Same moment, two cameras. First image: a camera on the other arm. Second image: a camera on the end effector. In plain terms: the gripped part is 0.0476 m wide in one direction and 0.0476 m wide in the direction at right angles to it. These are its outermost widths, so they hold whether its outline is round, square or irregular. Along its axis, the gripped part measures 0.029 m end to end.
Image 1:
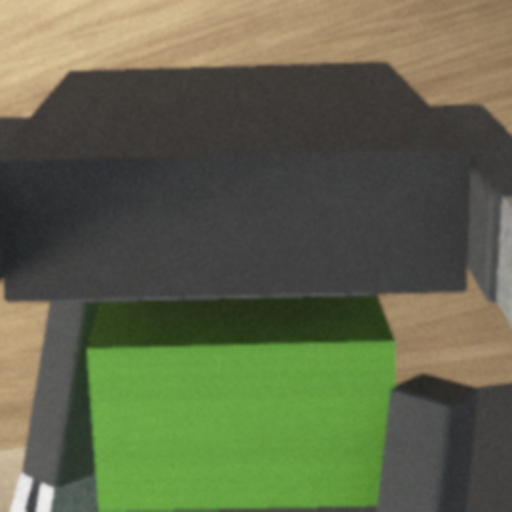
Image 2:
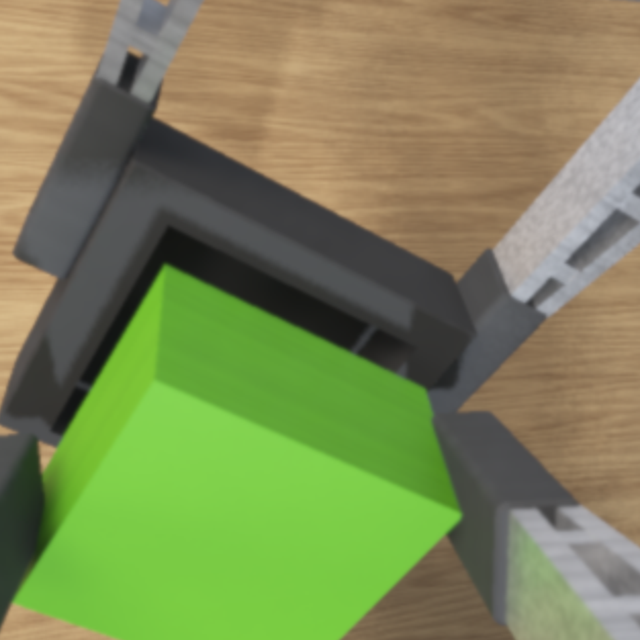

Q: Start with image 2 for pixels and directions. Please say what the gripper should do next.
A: It's lined up and straight, so guide it straight in.
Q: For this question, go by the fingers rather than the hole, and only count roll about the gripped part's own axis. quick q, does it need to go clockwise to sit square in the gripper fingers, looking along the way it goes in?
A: no
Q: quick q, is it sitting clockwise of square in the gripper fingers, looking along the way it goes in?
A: yes
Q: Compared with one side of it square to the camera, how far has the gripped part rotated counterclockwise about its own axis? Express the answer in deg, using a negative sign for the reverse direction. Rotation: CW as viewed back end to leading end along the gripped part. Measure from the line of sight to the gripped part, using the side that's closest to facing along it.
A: -30
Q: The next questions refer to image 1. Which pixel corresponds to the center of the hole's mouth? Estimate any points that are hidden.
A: (236, 215)
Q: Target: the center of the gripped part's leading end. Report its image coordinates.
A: (238, 275)
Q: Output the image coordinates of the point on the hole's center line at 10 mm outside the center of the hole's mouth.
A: (237, 267)
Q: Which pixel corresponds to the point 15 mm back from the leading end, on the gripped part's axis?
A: (240, 350)
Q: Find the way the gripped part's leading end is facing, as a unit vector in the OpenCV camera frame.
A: [-0.04, -0.98, -0.20]
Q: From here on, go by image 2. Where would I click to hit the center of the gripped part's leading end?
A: (226, 432)
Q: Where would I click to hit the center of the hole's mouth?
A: (226, 390)
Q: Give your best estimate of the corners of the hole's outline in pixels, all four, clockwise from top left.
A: (168, 224), (417, 347), (272, 521), (49, 431)
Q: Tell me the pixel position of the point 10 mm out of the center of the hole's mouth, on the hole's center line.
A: (227, 426)
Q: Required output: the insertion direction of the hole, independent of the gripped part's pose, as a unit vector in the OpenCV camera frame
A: [0.01, -0.58, 0.81]
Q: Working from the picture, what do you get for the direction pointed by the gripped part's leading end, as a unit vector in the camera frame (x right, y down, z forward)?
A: [0.00, -0.59, 0.81]
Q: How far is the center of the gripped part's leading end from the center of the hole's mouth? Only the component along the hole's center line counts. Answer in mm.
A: 11.5 mm
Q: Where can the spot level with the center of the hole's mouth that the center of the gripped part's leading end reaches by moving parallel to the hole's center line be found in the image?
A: (226, 391)
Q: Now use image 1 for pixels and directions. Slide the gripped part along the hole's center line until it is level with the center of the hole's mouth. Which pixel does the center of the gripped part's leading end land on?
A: (236, 215)
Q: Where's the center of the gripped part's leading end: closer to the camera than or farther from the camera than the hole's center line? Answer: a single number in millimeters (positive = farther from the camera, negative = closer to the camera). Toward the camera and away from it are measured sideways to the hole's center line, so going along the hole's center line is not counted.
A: 0.1
